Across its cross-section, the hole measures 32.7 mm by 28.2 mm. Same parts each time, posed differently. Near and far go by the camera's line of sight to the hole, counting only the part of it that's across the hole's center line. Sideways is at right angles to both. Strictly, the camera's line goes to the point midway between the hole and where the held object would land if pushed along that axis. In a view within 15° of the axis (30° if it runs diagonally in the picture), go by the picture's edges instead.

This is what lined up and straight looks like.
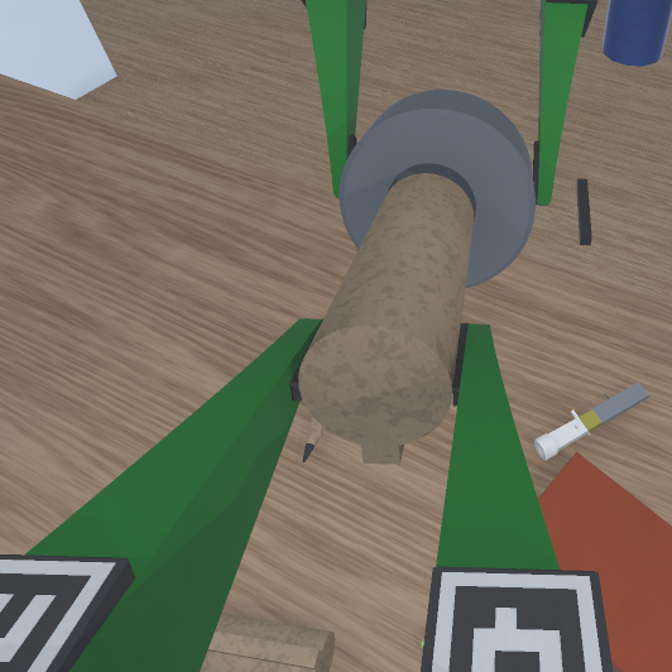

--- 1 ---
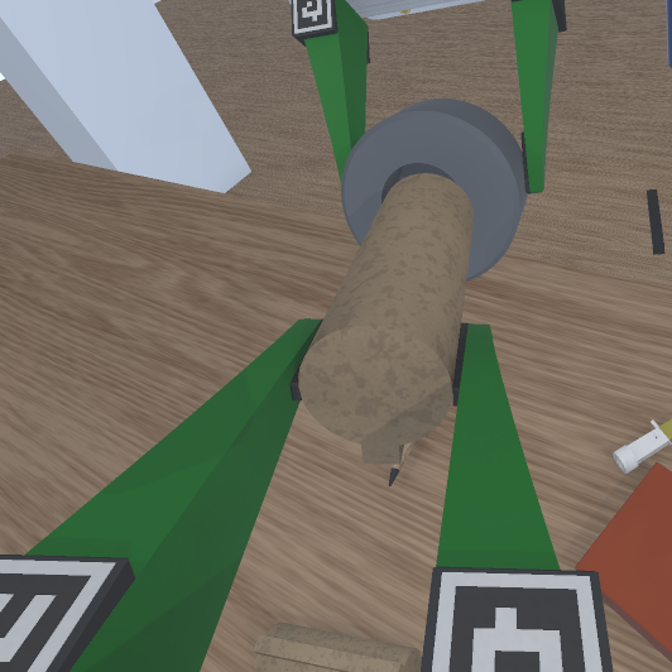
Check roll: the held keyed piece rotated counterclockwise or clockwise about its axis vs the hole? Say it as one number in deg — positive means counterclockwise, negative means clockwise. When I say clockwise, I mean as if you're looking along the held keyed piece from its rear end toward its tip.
-11
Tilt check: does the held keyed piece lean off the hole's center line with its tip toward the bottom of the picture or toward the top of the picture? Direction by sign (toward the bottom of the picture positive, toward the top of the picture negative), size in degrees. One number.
-4
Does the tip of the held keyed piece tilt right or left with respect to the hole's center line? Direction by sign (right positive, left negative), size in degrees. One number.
-8

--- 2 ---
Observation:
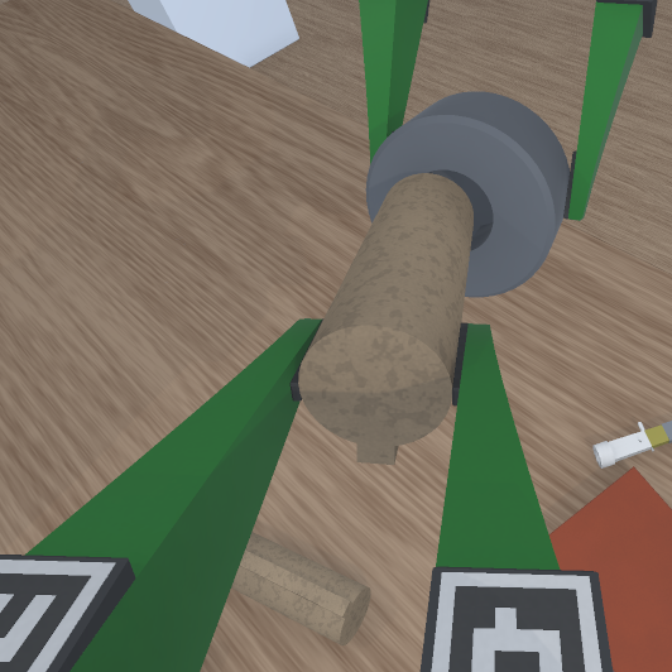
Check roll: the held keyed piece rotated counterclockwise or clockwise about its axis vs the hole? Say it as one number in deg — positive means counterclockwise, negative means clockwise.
-4
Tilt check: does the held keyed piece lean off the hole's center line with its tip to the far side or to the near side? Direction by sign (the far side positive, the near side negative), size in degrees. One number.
12
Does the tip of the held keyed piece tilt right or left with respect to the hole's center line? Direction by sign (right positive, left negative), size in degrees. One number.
-10

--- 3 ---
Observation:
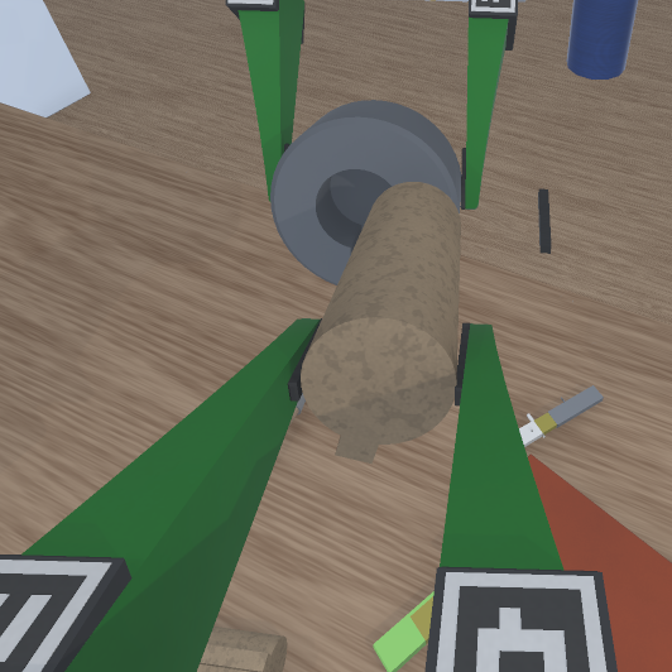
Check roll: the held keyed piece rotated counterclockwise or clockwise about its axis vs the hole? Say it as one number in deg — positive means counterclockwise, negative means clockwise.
-18
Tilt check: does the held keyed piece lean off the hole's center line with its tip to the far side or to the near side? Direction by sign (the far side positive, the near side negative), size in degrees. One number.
2
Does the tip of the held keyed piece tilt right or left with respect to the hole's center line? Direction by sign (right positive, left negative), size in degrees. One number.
-1

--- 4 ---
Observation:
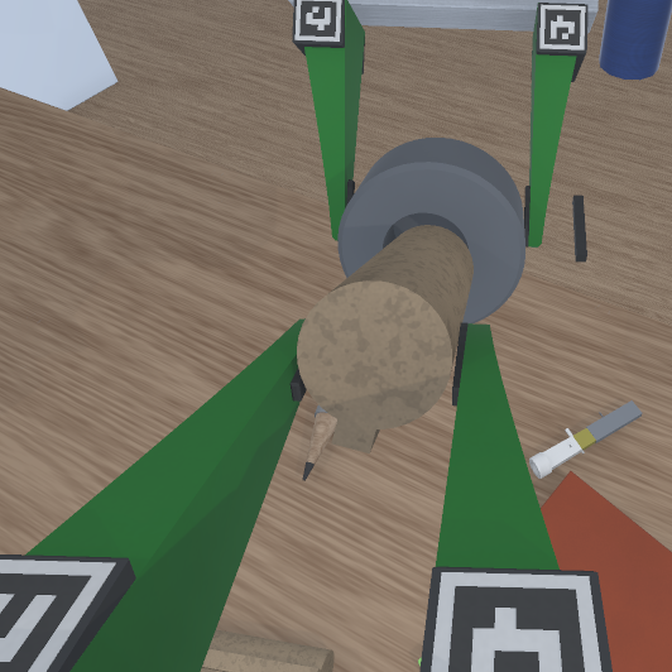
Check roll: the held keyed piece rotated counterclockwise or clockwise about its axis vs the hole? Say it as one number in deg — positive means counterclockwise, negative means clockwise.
-14
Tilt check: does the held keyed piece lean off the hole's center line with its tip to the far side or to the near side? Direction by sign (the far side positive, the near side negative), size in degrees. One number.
16
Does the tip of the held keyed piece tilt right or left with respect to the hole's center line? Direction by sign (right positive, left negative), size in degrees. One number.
4

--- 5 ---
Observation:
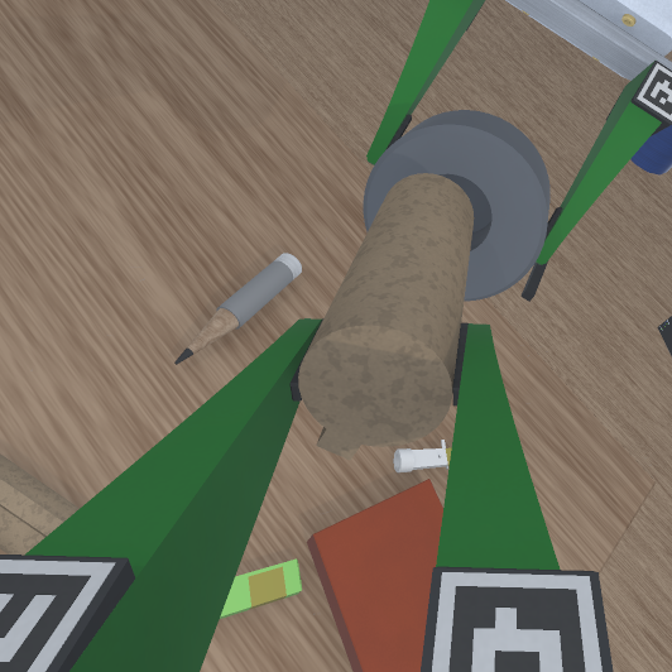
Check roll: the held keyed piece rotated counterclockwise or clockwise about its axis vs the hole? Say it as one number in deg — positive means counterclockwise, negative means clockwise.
-1
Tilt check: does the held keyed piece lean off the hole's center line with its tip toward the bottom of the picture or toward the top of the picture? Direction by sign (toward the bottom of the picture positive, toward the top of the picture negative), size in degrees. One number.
-4
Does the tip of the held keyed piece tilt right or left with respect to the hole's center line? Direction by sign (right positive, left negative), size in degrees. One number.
-6

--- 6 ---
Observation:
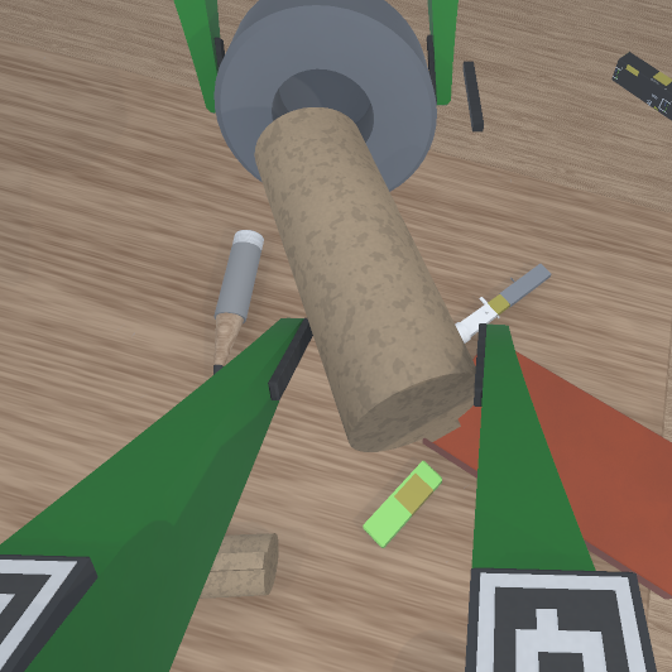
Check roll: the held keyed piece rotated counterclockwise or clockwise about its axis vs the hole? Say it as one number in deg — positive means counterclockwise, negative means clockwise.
22
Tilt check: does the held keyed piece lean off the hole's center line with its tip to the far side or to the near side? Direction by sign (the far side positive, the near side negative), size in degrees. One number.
-11
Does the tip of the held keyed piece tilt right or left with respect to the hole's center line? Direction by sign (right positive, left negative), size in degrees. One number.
-18
